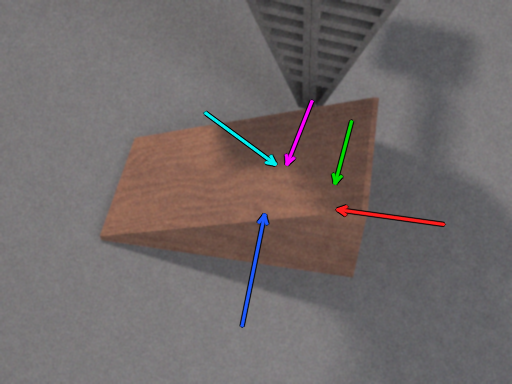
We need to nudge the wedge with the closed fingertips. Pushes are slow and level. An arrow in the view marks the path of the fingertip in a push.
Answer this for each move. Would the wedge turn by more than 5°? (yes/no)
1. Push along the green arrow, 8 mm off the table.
yes
